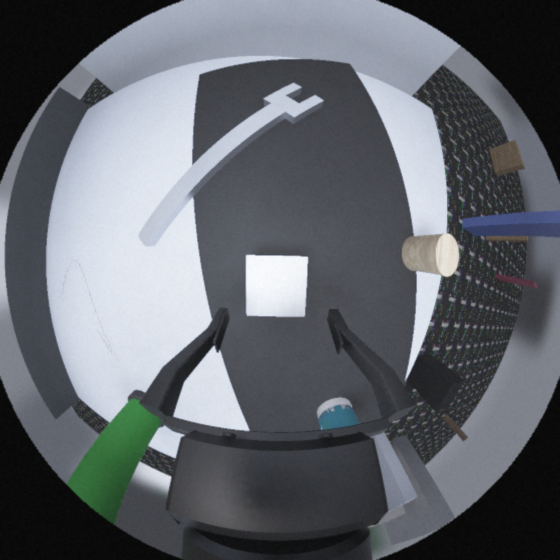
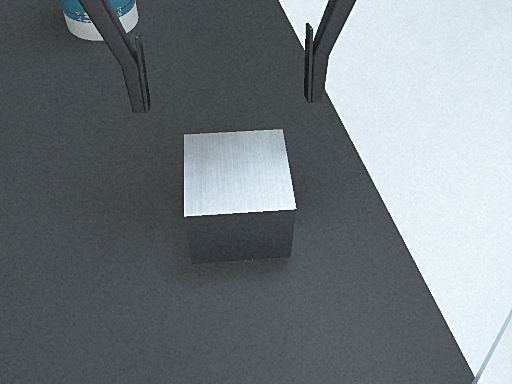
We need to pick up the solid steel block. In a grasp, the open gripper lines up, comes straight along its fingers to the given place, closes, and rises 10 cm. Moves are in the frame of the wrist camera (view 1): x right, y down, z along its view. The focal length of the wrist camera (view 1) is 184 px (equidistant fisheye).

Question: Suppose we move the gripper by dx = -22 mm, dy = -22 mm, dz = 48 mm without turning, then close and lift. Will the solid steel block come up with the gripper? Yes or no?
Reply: No
